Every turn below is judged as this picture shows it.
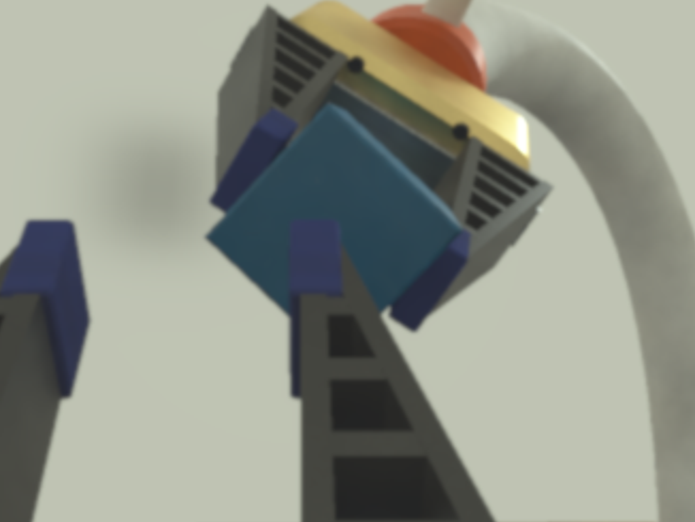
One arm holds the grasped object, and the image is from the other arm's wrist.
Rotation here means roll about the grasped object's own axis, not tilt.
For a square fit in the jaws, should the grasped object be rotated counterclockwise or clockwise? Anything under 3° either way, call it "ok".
Counterclockwise
